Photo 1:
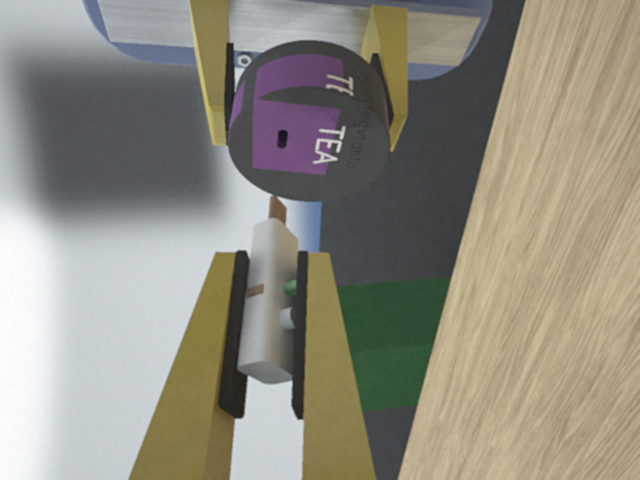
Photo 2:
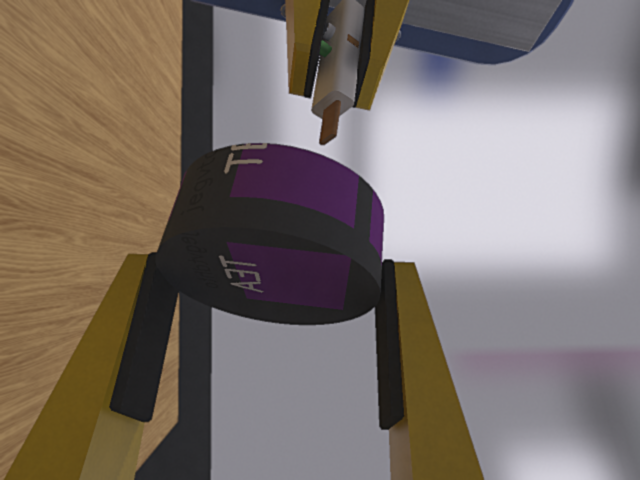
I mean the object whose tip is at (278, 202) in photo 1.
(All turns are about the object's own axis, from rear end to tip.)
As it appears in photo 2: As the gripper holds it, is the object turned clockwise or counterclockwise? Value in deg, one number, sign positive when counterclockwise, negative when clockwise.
-29

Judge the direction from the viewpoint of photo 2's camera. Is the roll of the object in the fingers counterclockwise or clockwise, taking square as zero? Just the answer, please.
clockwise

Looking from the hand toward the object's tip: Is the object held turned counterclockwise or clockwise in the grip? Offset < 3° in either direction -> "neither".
counterclockwise

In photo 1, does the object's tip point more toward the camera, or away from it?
away

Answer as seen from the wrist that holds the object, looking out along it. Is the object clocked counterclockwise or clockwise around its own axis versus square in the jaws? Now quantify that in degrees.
counterclockwise, 29°

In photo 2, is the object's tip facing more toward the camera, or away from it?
toward
